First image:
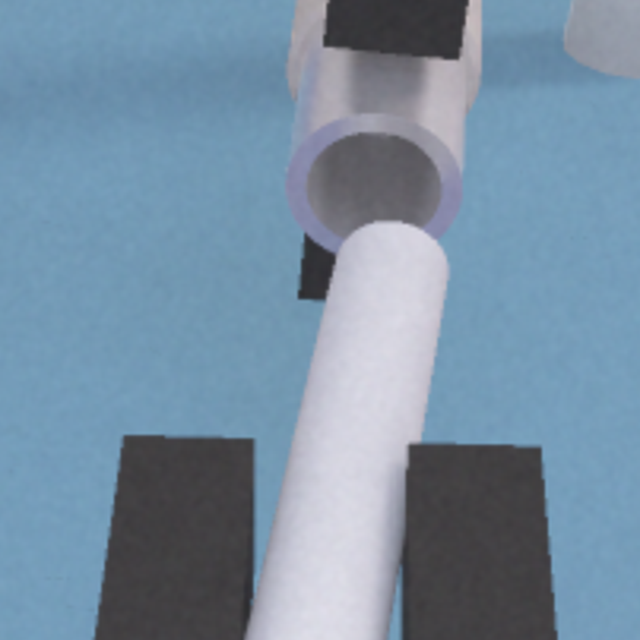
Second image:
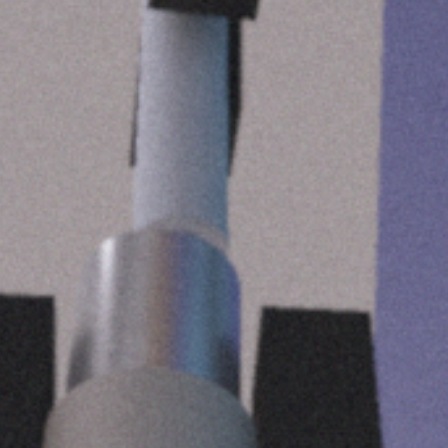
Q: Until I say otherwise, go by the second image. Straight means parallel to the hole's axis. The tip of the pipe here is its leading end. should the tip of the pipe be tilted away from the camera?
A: no
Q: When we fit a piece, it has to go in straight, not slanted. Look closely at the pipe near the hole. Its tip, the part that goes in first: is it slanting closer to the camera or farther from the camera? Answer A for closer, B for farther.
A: B
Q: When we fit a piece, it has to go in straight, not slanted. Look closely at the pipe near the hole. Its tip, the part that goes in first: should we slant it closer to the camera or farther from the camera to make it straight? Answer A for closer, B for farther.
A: A
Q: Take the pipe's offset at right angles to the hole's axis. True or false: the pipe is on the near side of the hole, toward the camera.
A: False
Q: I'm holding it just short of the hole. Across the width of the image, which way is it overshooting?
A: To the right.
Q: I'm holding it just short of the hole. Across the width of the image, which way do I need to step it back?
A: To the left.
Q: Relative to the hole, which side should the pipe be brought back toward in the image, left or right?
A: Left
